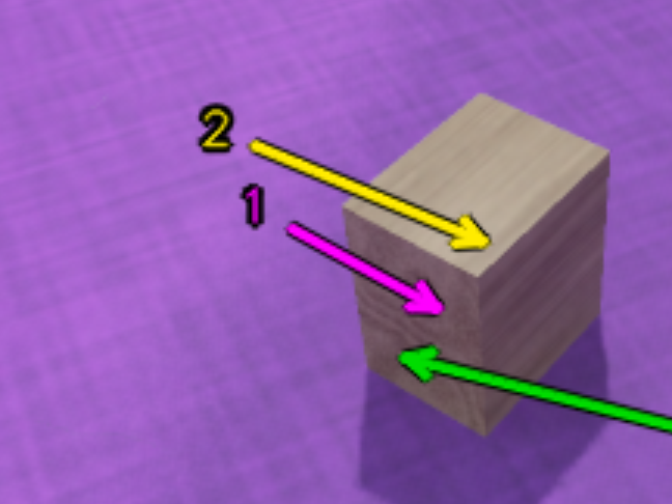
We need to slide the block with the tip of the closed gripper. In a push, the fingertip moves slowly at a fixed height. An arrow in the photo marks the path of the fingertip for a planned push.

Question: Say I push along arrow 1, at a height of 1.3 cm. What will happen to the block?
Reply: It slides, and turns counterclockwise by about 35° (seen from above).
